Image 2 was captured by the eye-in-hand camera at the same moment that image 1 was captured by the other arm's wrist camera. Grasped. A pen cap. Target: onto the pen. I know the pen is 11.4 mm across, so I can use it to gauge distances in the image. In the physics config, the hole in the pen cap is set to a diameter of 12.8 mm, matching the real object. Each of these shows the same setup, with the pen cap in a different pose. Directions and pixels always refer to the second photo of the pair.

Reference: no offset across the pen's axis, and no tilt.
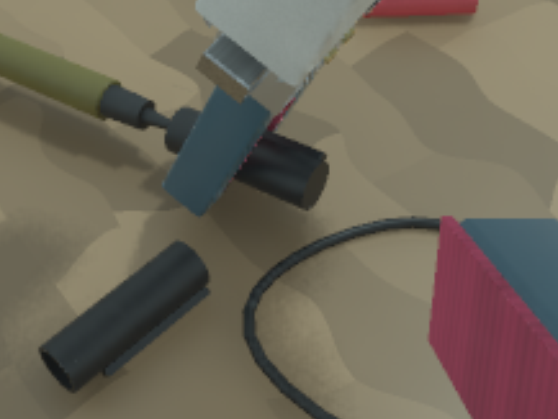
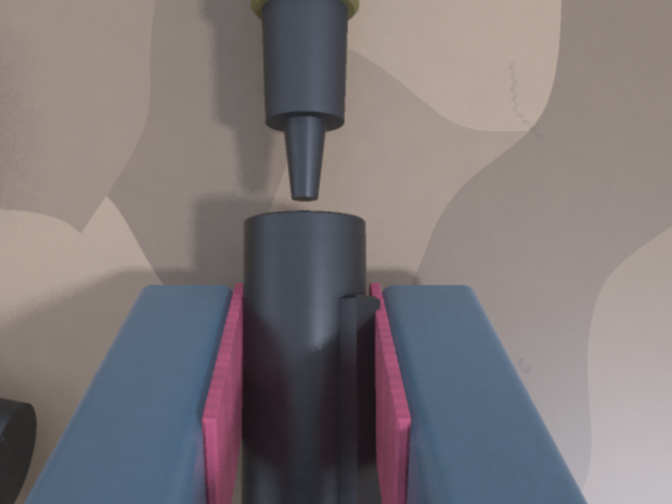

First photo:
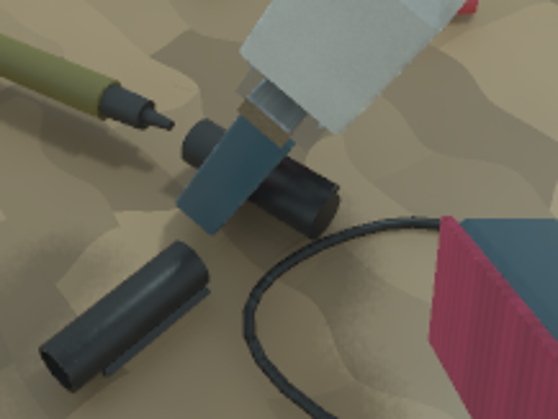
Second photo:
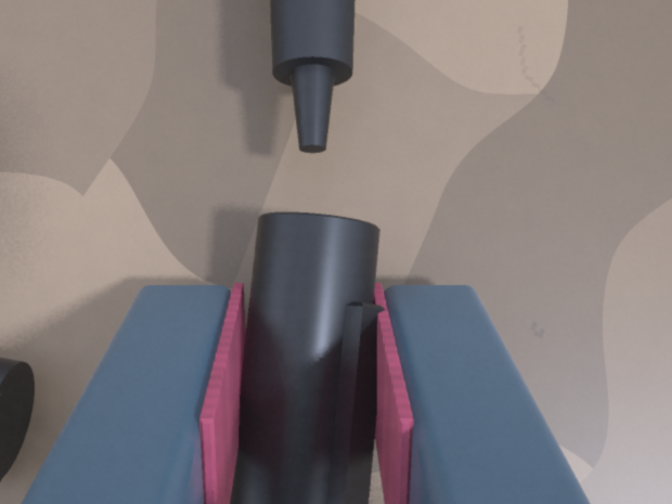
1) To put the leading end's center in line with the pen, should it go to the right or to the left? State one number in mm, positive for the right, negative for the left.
-0.8

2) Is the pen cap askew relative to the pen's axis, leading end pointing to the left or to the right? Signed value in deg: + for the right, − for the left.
6

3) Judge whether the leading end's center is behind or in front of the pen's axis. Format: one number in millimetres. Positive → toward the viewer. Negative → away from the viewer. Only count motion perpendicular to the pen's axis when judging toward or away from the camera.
-2.8
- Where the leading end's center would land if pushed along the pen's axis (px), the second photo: x=319, y=155

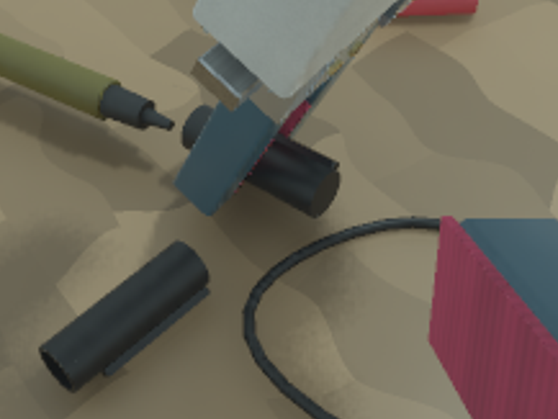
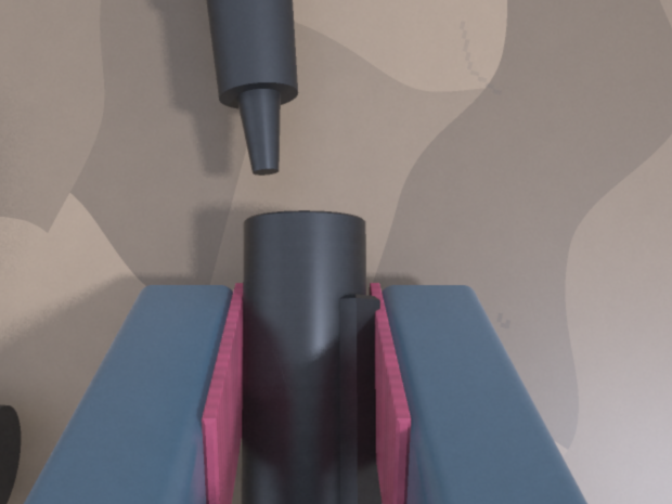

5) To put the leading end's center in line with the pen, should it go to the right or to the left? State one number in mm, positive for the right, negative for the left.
-4.3

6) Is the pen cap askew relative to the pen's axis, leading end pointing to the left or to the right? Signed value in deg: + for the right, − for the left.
6

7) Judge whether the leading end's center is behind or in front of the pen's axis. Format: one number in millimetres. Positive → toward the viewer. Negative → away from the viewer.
-0.8
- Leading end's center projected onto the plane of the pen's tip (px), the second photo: x=299, y=170

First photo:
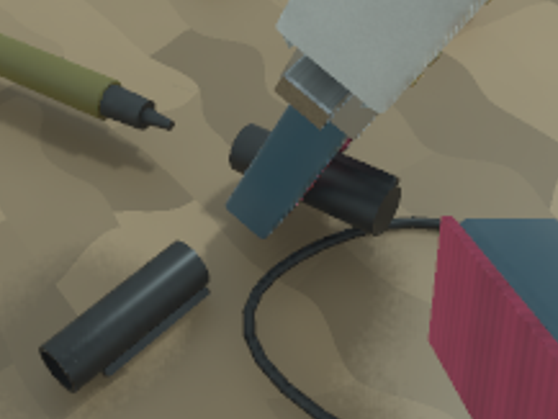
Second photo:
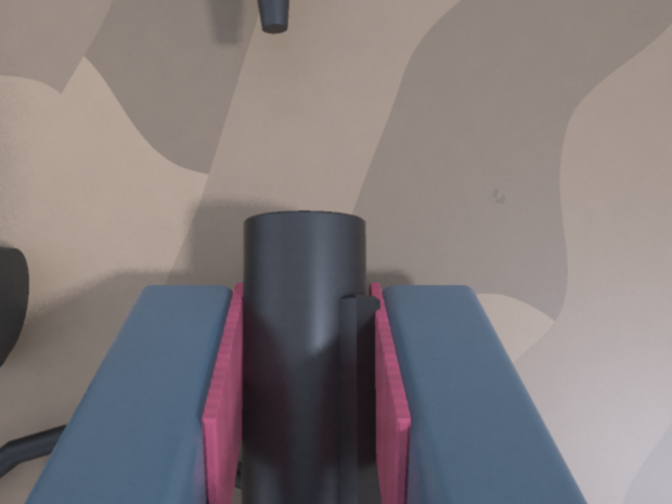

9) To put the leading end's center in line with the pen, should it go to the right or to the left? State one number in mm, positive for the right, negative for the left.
-2.5

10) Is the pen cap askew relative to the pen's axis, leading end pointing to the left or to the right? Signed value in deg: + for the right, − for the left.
3

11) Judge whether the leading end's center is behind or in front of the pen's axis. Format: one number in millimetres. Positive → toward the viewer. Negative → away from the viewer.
1.1
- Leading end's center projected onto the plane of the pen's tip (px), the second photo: x=293, y=24

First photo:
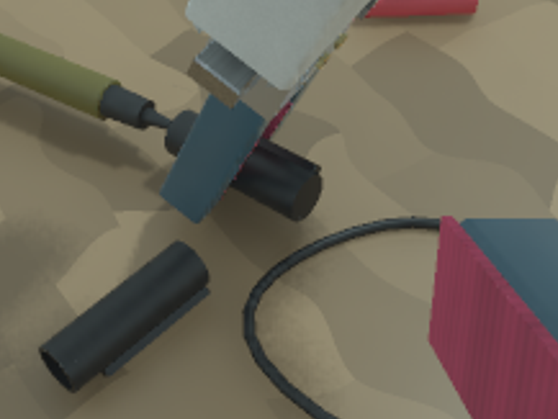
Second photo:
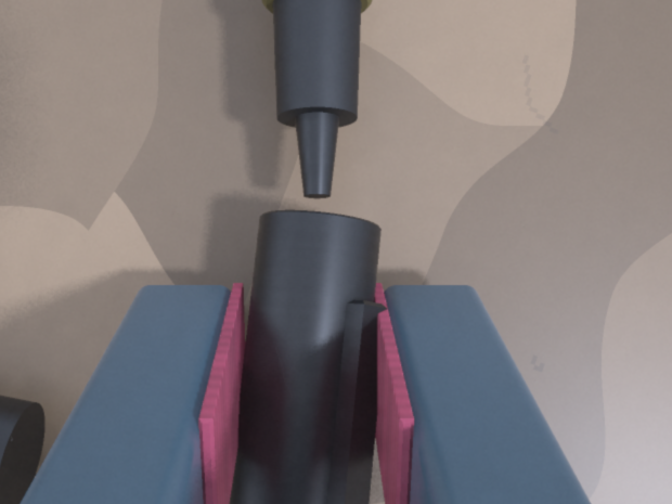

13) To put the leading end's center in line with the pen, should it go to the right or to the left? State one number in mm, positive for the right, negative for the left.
-0.4

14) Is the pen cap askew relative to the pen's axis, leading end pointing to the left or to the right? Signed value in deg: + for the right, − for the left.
6

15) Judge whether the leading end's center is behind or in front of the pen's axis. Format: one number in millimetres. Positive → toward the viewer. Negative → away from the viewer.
-1.5
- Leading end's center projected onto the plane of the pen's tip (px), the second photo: x=320, y=198

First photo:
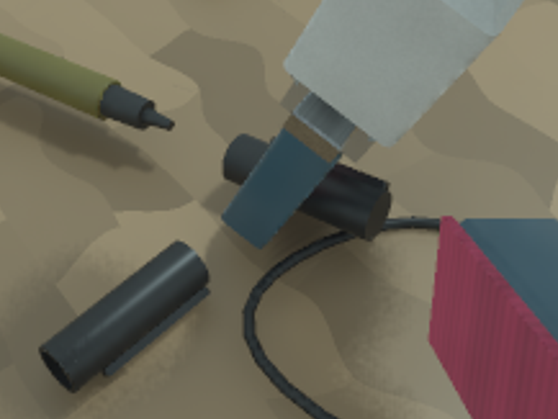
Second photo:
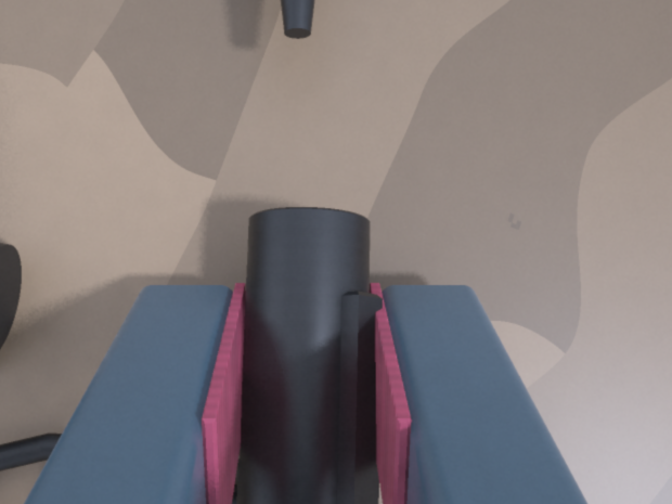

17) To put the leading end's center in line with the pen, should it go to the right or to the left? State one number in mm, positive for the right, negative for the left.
-1.6

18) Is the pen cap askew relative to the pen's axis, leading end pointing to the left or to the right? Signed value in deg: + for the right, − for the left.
2

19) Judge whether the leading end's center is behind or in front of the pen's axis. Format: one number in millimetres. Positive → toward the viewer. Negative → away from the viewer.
-3.7
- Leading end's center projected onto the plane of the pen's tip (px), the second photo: x=309, y=44
